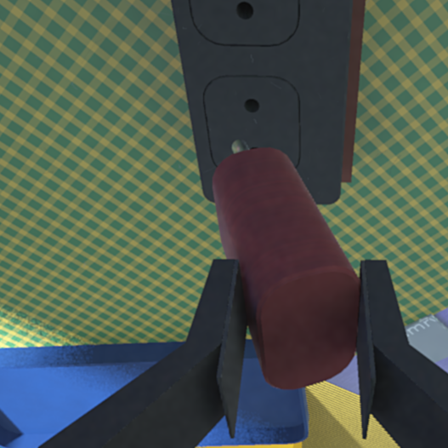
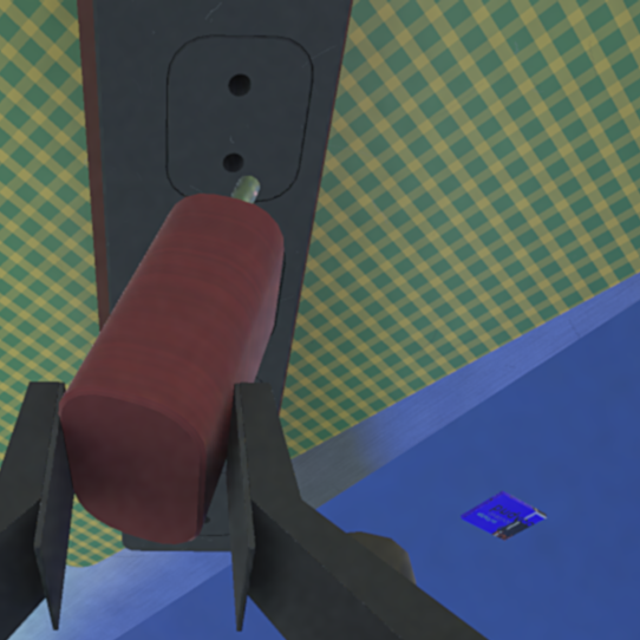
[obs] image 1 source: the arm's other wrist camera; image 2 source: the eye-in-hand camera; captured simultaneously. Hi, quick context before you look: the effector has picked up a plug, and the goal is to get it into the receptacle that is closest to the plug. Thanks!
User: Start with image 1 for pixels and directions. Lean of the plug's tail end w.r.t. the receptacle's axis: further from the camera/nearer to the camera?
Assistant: Nearer
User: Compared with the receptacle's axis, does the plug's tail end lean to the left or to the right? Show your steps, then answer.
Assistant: Leading end at [242, 173]
50 mm back along its center line: [291, 288]
If it were straight, that would be at [219, 305]
The difference has a component of 67.4 px to the right
At about 4.43 px/mm, that's 67.4 / 4.43 = 15.2 mm
Its tail end leans asin(15.2 / 50) = 18° that way, so its leading end points to the left
So: Right
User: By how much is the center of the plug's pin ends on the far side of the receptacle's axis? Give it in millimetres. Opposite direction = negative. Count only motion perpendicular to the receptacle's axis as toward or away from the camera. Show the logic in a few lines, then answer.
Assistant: Image 1: leading end at [242, 173], receptacle at [253, 130]
Image 2: leading end at [245, 224], receptacle at [236, 125]
Let g be the gap along the axis, d the offset away from image 1's camera, and s the offset to the right in image 1
s ≈ -1.3 mm
In image 1 it looks 13.1 mm out along the axis: 0.53 g + 0.85 d + 0.01 s = 13.1
In image 2 it looks 19.3 mm out along the axis: 0.44 g - 0.82 d - 0.37 s = 19.3
Solving: g = 33.1 mm, d = -5.2 mm
So: -5.2
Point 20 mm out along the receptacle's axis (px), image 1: [248, 163]
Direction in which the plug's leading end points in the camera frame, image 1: [-0.32, -0.61, 0.73]
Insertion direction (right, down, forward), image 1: [0.01, -0.68, 0.73]
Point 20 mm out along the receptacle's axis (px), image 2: [242, 168]
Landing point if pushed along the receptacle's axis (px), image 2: [235, 147]
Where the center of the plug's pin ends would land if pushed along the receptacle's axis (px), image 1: [252, 116]
